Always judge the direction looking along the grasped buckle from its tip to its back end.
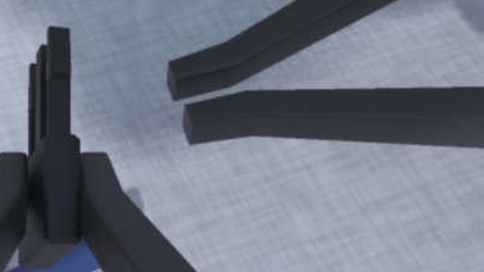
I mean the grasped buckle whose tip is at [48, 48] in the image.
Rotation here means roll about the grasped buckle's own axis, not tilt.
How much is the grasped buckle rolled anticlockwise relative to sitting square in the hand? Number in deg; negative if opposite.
14
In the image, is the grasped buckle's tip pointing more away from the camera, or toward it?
away
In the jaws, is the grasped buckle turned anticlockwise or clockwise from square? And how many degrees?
anticlockwise, 14 degrees
